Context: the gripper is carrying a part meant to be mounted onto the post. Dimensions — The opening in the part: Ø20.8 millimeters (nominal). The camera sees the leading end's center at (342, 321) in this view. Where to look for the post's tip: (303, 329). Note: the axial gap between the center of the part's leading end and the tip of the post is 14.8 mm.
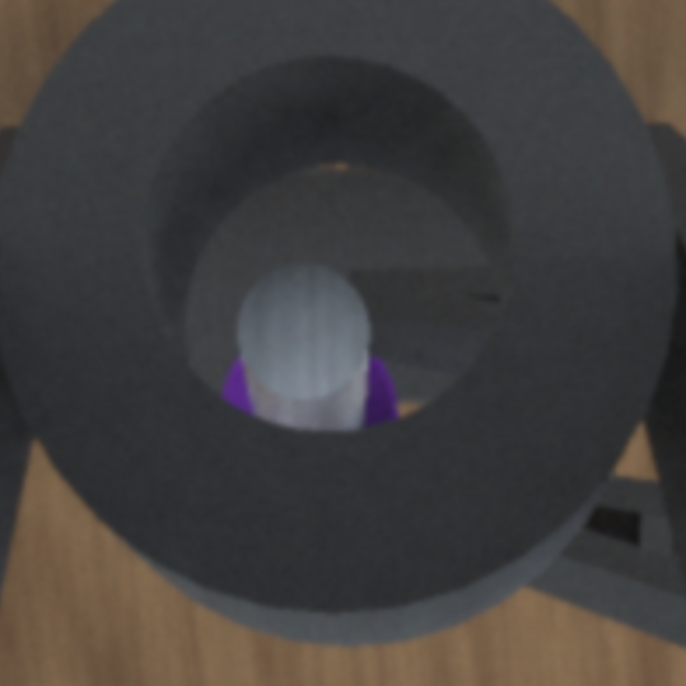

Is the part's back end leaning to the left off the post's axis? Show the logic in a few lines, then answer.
Leading end at (342, 321)
20 mm back along its center line: (328, 236)
If it were straight, that would be at (343, 237)
The difference has a component of 15.1 px to the left
At about 17.94 px/mm, that's 15.1 / 17.94 = 0.8 mm
Its back end leans asin(0.8 / 20) = 2° that way, so its leading end points to the right
So: Yes
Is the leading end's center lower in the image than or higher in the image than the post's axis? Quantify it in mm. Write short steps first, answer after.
Leading end at (342, 321), post at (303, 329)
Gap along the axis ≈ 14.8 mm
Pushed straight on, it lands at (342, 368)
Its miss has a component of 39.1 px toward the bottom of the picture
Scale that way ≈ 14.25 px/mm
Offset = 39.1 / 14.25 = 2.7 mm
So: 2.7 mm lower
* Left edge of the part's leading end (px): (55, 326)
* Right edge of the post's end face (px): (369, 329)
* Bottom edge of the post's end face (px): (304, 398)
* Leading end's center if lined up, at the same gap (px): (299, 278)
